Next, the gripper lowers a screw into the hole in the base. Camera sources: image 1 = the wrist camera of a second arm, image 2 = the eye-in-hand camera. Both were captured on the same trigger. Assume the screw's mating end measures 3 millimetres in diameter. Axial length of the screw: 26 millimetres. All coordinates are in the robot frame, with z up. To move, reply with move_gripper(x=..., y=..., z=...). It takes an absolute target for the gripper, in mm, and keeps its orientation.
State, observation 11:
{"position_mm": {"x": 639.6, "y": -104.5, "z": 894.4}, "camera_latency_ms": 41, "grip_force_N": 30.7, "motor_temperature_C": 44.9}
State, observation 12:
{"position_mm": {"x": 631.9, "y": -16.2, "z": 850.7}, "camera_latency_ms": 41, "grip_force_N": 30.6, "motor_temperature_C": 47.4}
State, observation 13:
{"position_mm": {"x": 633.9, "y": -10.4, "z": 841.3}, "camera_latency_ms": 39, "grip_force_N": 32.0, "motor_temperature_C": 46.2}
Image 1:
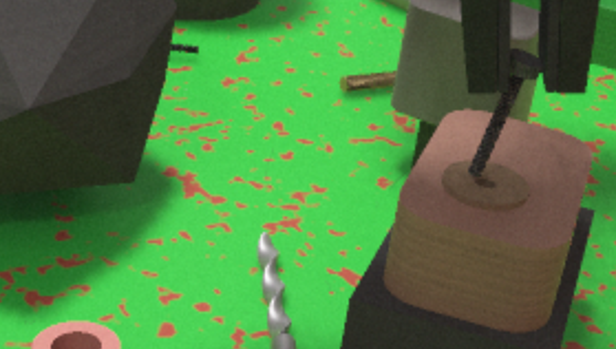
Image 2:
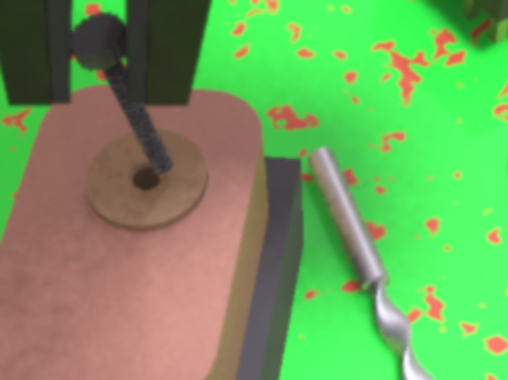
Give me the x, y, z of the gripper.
{"x": 633.9, "y": -10.4, "z": 841.3}
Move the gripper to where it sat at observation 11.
move_gripper(x=639.6, y=-104.5, z=894.4)
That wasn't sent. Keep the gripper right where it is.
move_gripper(x=633.9, y=-10.4, z=841.3)
